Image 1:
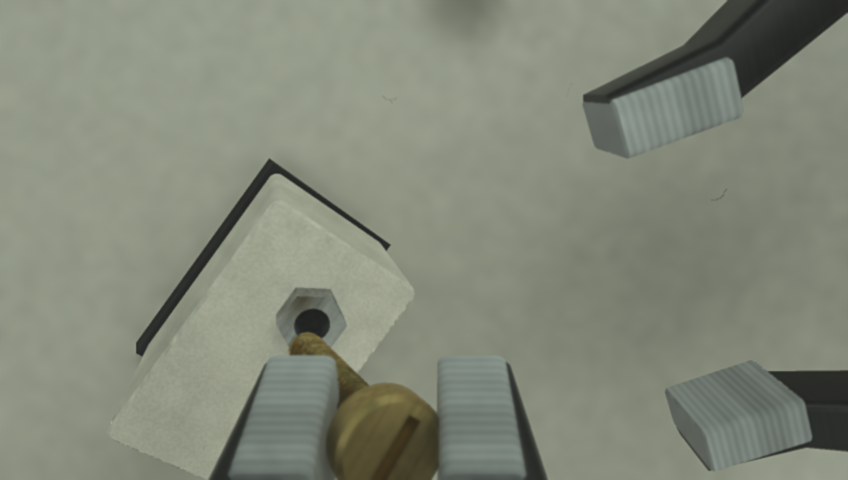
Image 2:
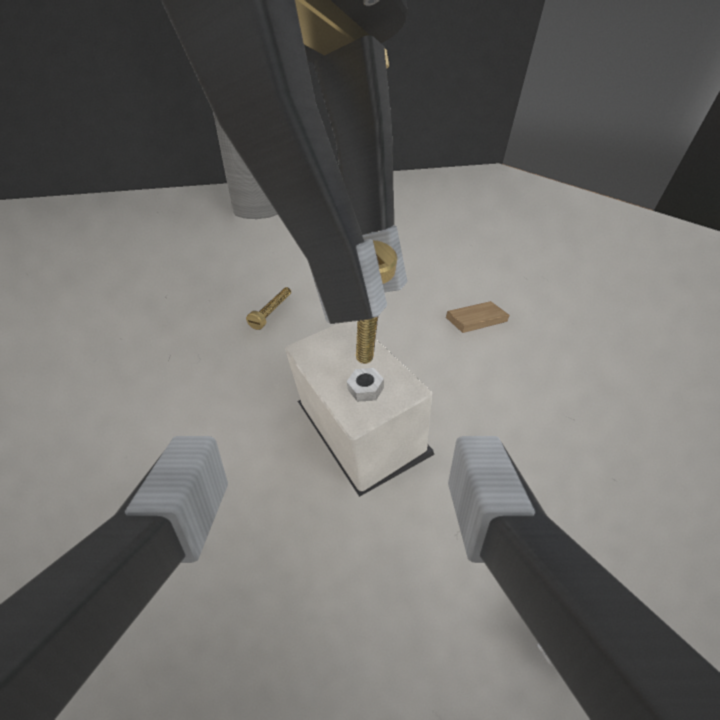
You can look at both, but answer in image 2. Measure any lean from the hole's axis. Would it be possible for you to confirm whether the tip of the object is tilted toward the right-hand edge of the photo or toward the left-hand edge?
It is tilted toward the left-hand edge.
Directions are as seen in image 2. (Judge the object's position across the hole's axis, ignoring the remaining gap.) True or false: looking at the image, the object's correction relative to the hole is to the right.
False
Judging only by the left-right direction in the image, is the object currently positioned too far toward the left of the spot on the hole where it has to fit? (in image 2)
No
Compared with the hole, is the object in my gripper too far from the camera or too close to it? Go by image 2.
It's too far from the camera.
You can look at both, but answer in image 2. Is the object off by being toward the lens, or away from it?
Away from the lens, 2 mm.
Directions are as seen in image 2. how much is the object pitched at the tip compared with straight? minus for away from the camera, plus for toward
-12°
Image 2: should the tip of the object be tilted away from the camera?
no
